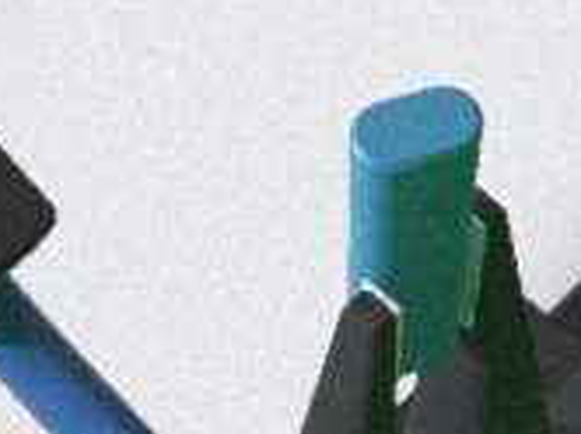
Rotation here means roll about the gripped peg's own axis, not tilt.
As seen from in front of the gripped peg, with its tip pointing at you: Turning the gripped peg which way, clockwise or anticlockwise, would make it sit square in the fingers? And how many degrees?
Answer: 28° anticlockwise
